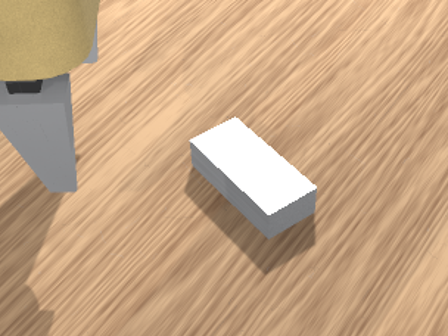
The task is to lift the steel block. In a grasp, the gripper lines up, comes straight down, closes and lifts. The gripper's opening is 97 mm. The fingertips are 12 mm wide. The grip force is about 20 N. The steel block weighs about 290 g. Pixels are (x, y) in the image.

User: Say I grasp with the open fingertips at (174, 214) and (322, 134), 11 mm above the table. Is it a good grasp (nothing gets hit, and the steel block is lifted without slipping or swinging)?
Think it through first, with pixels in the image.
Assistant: Way in: clear.
The fingers overlap it by 7 mm from their tips.
Width at the pads: 29 mm
Once gripped, the pads press on it head-on.
Weight: about 290 g
Center of mass: (251, 175), 0 mm horizontally from the middle of where it's gripped
The pads can hold that.
Answer: Yes.
